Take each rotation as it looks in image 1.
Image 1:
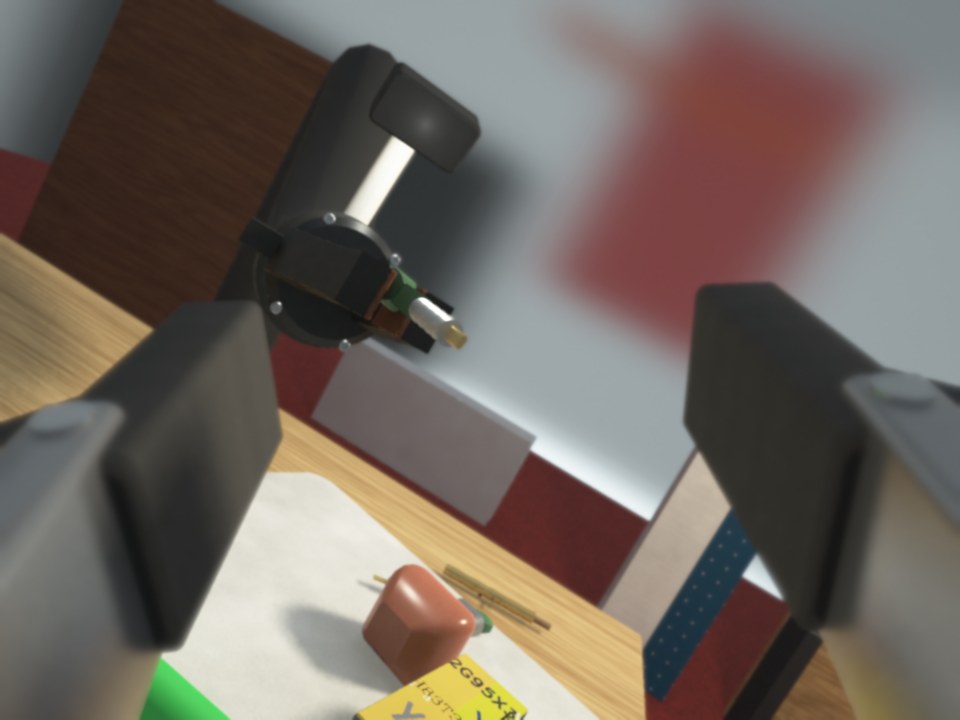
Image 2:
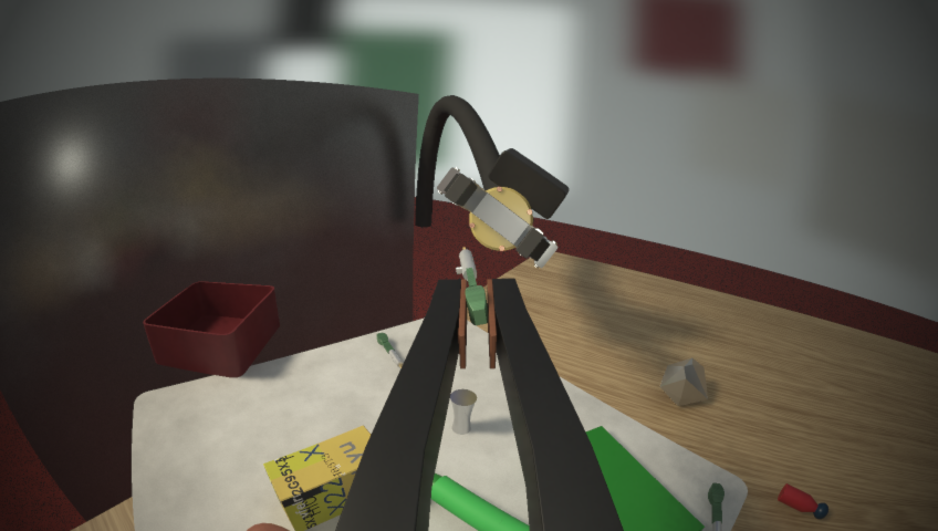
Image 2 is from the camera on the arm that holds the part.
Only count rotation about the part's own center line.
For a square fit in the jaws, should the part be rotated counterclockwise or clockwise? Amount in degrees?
8° counterclockwise
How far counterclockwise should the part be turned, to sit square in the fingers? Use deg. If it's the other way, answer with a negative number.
8
